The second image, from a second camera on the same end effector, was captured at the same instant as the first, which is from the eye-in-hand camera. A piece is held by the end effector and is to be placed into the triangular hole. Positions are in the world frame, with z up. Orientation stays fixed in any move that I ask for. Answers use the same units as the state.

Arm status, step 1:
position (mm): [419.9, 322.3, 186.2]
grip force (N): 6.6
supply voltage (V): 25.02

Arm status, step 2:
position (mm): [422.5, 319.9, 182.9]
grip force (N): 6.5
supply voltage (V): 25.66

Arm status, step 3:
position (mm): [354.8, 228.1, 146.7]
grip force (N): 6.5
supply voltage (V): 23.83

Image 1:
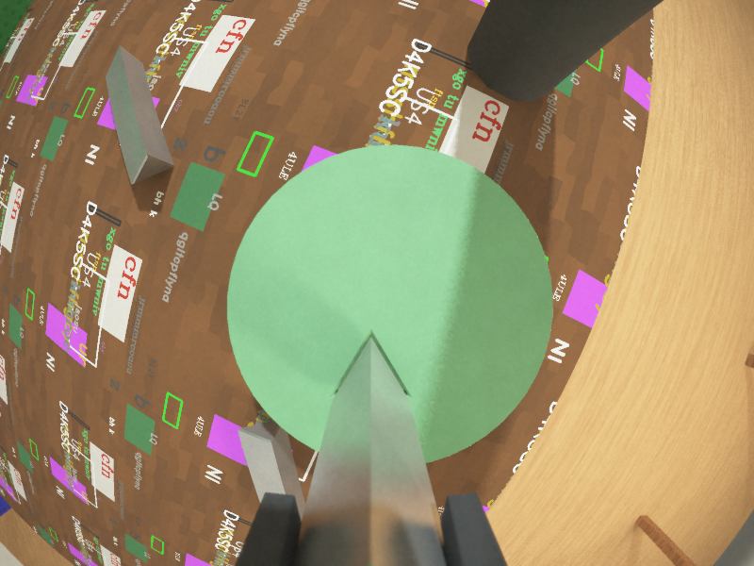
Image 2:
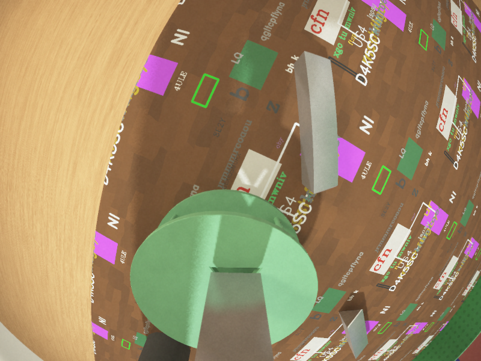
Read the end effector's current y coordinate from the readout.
228.1

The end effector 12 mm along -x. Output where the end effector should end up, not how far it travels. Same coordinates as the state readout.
[342.8, 228.1, 146.7]
